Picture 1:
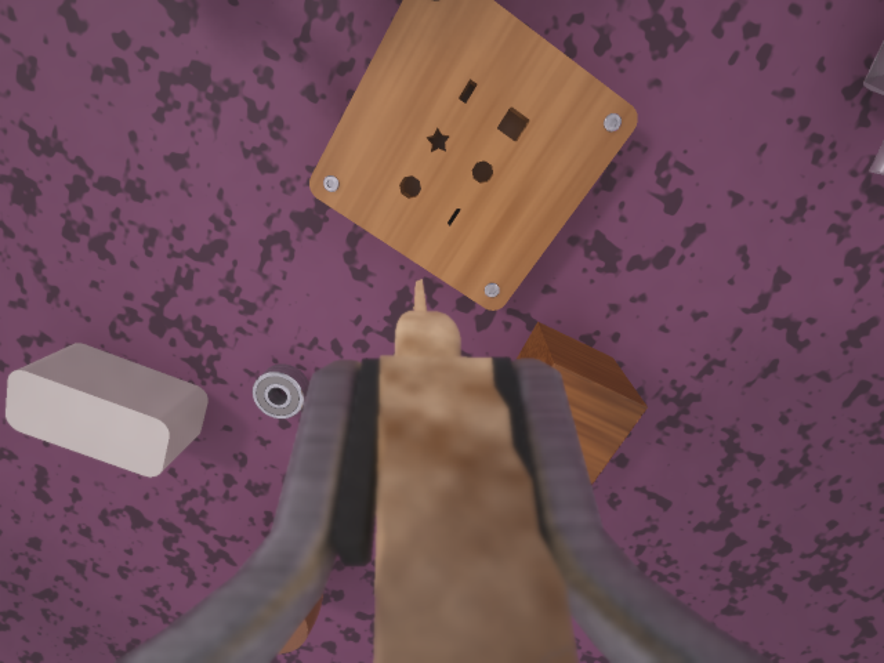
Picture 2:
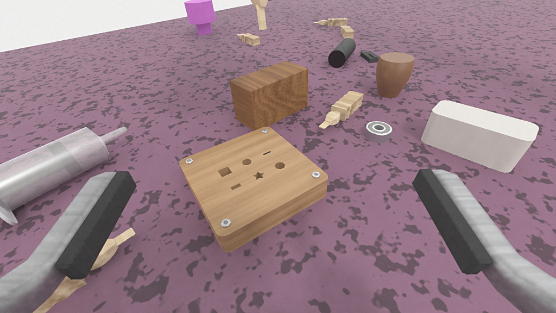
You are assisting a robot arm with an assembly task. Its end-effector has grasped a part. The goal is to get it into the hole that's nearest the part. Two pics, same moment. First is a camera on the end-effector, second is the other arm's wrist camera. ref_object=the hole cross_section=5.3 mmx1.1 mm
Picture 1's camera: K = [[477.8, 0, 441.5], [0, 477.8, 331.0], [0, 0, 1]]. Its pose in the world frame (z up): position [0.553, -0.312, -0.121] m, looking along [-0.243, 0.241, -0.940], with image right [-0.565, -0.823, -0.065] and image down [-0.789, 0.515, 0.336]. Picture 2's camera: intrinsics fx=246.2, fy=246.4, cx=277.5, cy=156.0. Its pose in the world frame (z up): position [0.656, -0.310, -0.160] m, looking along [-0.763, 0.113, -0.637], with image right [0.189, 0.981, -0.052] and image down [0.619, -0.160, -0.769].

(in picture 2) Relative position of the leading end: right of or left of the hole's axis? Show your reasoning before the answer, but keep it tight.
Leading end at (263, 29), hole at (266, 153)
Gap along the axis ≈ 64.6 mm
Pushed straight in, it lands at (273, 150)
Its miss has a component of 6.4 px right
Scale that way ≈ 1.71 px/mm
Offset = 6.4 / 1.71 = 3.7 mm
=> right
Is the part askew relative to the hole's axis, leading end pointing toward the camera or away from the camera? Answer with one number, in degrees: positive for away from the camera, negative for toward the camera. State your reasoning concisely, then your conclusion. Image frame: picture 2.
If it were straight, the part would be seen about 78° from end-on
It's seen about 93° from end-on
Its tail end leans 93 - 78 = 15° away from the camera, so its leading end points toward the camera
=> -15
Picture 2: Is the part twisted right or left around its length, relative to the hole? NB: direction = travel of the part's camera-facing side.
right
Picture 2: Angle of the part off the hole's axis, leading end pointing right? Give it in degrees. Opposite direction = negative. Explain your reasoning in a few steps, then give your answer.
Leading end at (263, 29)
10 mm back along its center line: (259, 2)
If it were straight, that would be at (261, 1)
The difference has a component of 1.1 px left
At about 2.5 px/mm, that's 1.1 / 2.5 = 0.4 mm
Its tail end leans asin(0.4 / 10) = 2° that way, so its leading end points right
=> 2
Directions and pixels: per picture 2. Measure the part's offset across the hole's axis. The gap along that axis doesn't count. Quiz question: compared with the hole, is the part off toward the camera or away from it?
Away from it
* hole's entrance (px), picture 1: (453, 216)
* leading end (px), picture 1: (417, 294)
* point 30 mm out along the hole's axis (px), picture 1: (447, 232)
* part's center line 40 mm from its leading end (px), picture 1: (450, 563)
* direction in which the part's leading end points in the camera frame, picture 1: [-0.10, -0.52, 0.85]
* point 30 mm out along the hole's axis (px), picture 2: (262, 106)
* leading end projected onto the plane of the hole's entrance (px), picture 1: (445, 230)
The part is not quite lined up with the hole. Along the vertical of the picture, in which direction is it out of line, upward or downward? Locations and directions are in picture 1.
Downward
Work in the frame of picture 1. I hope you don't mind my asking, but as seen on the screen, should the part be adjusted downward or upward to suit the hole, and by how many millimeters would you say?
Upward, 3.7 mm
